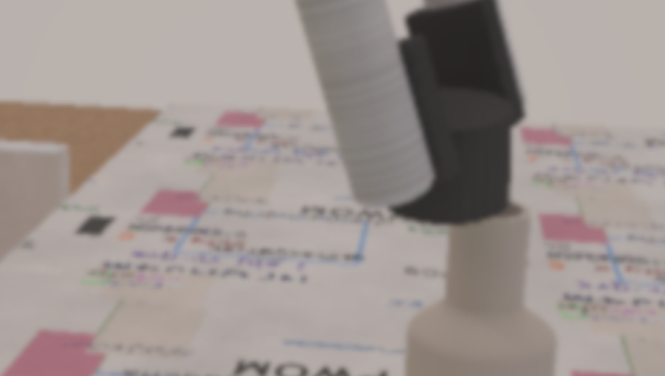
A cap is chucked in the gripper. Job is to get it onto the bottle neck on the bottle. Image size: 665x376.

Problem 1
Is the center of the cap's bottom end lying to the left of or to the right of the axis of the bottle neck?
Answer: Left

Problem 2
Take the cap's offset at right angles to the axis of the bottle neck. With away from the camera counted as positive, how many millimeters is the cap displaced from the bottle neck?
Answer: -17.1 mm

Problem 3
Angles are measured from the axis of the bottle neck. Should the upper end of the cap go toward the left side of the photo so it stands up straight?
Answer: No

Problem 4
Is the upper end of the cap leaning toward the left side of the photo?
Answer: Yes

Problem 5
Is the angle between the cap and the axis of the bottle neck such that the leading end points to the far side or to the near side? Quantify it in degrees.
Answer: 8° to the far side

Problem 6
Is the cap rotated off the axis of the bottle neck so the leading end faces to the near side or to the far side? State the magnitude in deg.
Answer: 8° to the far side

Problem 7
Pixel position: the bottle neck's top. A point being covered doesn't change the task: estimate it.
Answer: (490, 208)

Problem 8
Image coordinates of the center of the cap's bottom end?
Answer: (446, 199)

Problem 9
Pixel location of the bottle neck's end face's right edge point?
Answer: (531, 211)

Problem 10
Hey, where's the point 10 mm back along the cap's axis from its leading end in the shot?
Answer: (446, 137)

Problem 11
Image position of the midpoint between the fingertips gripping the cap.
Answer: (448, 154)

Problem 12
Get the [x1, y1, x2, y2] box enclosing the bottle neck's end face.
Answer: [450, 197, 531, 220]

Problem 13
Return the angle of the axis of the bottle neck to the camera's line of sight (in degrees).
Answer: 74

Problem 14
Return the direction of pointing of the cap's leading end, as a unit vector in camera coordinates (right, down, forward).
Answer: [0.04, 0.93, 0.38]

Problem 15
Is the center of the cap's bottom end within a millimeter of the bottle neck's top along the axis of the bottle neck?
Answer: No

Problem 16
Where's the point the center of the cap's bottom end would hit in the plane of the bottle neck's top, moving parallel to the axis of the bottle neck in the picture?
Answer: (443, 236)

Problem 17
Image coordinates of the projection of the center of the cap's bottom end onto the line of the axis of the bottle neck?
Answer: (493, 173)
